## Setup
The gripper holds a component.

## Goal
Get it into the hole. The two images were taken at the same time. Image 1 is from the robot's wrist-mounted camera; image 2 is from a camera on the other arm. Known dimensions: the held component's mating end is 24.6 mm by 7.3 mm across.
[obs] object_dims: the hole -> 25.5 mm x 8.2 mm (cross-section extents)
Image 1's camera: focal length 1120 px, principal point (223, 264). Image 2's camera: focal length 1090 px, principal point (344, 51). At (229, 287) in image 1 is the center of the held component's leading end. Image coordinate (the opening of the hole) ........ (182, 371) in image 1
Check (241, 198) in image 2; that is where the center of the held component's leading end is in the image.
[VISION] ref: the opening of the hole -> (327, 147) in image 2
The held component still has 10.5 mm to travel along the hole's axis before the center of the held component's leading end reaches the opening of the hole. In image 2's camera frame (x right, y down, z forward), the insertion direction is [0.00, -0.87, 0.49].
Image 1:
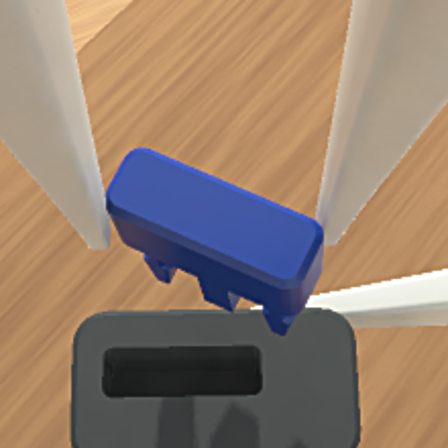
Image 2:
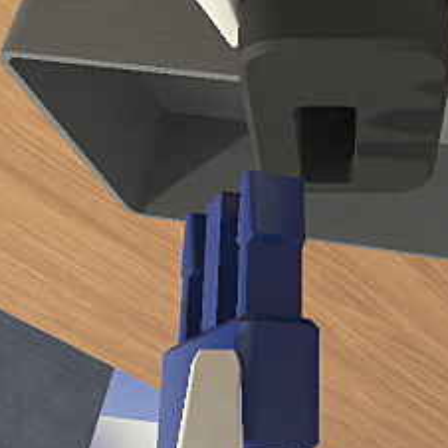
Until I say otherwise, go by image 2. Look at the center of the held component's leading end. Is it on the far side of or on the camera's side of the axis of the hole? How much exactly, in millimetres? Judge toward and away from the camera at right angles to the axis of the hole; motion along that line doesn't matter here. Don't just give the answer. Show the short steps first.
Image 2: leading end at (241, 198), hole at (327, 147)
Image 1: leading end at (229, 287), hole at (182, 371)
Let g be the gap along the axis, d the offset away from image 2's camera, and s the offset to the right in image 2
s ≈ -11.1 mm
In image 2 it looks 6.6 mm out along the axis: 0.91 g + 0.41 d + 0.02 s = 6.6
In image 1 it looks 8.9 mm across the axis (right is positive): -0.98 d - 0.18 s = 8.9
Solving: g = 10.7 mm, d = -7.0 mm
Answer: camera's side, 7.0 mm

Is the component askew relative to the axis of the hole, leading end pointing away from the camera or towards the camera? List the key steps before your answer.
If it were straight, the component would be seen about 69° from end-on
It's seen about 73° from end-on
Its rear end leans 73 - 69 = 4° away from the camera, so its leading end points towards the camera
Answer: towards

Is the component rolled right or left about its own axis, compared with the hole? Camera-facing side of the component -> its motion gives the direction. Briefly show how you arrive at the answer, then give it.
Across its leading end, its midline runs from (214, 195) to (267, 202)
Matched to the hole, that would run from (212, 198) to (270, 198)
So it's rolled about 27° right
Answer: right

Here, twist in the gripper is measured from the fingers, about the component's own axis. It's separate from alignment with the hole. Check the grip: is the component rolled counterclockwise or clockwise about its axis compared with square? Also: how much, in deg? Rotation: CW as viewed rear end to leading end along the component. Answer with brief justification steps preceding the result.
Across its leading end, its midline runs from (214, 195) to (267, 202)
Square in the fingers, that would run from (212, 198) to (270, 198)
So it's rolled about 27° clockwise
Answer: clockwise, 27°

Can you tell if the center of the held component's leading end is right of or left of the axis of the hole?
left

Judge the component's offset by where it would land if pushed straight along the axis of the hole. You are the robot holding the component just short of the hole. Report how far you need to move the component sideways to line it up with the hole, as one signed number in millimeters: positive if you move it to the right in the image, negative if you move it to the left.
+11.1 mm
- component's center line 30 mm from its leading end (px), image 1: (212, 217)
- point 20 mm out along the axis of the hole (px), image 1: (177, 338)
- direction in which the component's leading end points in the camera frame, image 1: [0.08, 0.32, 0.94]
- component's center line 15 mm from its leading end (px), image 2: (237, 318)
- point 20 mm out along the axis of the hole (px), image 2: (325, 289)
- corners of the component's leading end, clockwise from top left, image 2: (184, 216), (248, 170), (305, 178), (235, 223)
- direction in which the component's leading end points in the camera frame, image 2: [0.00, -0.91, 0.42]
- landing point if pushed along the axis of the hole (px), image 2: (245, 123)
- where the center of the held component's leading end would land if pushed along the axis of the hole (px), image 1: (228, 306)
